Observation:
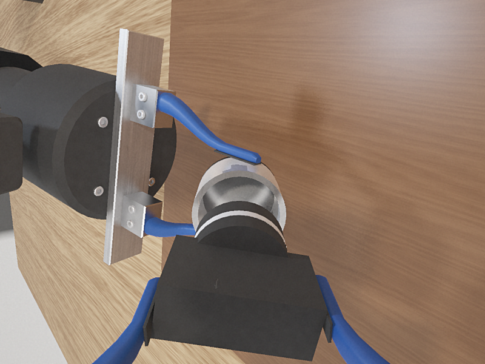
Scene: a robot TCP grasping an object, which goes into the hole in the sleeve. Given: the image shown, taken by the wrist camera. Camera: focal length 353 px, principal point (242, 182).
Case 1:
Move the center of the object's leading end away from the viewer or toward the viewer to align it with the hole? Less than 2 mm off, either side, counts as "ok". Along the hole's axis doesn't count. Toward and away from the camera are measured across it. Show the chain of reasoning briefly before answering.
Leading end at (239, 235), hole at (239, 216)
Gap along the axis ≈ 10.7 mm
Pushed straight in, it lands at (239, 222)
Its miss has a component of 6.3 px away from the viewer
Scale that way ≈ 2.5 px/mm
Offset = 6.3 / 2.5 = 2.5 mm
Answer: Toward

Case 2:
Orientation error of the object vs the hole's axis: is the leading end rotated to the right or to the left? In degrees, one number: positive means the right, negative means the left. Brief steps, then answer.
Leading end at (239, 235)
30 mm back along its center line: (238, 288)
If it were straight, that would be at (240, 286)
The difference has a component of 2.2 px to the left
At about 3.84 px/mm, that's 2.2 / 3.84 = 0.6 mm
Its tail end leans asin(0.6 / 30) = 1° that way, so its leading end points to the right
Answer: 1

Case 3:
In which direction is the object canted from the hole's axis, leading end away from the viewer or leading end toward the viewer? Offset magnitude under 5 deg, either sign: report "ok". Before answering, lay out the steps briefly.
Leading end at (239, 235)
30 mm back along its center line: (238, 288)
If it were straight, that would be at (240, 286)
The difference has a component of 2.0 px away from the viewer
At about 3.32 px/mm, that's 2.0 / 3.32 = 0.6 mm
Its tail end leans asin(0.6 / 30) = 1° that way, so its leading end points toward the viewer
Answer: ok

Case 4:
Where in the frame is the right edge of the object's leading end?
(274, 234)

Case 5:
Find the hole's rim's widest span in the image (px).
82

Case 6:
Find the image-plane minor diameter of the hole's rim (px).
76

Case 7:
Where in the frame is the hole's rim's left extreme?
(198, 217)

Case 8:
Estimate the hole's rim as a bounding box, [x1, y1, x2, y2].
[197, 176, 279, 252]

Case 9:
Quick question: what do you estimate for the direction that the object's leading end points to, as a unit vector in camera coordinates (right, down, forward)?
[0.00, -0.32, 0.95]

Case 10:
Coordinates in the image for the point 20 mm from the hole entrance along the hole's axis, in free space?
(239, 240)
